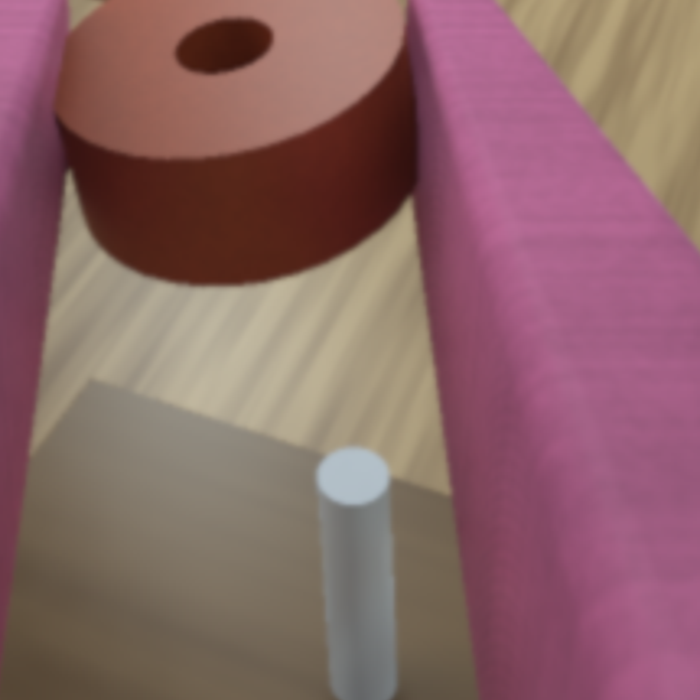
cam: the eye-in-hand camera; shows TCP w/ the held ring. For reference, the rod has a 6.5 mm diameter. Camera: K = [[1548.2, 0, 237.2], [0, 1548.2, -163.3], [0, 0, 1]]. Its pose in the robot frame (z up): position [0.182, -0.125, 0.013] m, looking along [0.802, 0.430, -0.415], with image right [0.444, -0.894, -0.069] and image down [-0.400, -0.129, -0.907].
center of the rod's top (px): [353, 475]
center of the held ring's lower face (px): [252, 168]
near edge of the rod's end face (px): [355, 504]
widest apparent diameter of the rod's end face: 72 px
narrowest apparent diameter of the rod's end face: 57 px
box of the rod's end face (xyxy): [317, 447, 389, 504]
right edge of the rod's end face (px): [389, 473]
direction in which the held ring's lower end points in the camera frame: [0.18, 0.89, 0.42]
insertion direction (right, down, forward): [0.07, 0.91, 0.41]
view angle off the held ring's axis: 53.5°
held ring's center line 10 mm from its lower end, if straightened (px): [243, 55]
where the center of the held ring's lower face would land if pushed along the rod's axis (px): [281, 543]
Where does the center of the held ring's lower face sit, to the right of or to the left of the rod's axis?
left
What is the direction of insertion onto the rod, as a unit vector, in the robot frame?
[0.00, 0.00, -1.00]
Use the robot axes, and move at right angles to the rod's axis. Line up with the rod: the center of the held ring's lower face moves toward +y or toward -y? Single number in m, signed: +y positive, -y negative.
-0.003
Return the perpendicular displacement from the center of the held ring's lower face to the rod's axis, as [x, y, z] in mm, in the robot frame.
[9.1, -2.8, 0.0]
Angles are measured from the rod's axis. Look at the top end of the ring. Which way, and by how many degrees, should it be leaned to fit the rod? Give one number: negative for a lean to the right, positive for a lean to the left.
-6.7°
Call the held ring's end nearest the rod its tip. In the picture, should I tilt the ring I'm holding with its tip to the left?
Yes
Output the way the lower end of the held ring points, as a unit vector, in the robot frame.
[0.06, -0.10, -0.99]
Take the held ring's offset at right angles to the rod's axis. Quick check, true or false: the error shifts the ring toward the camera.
True
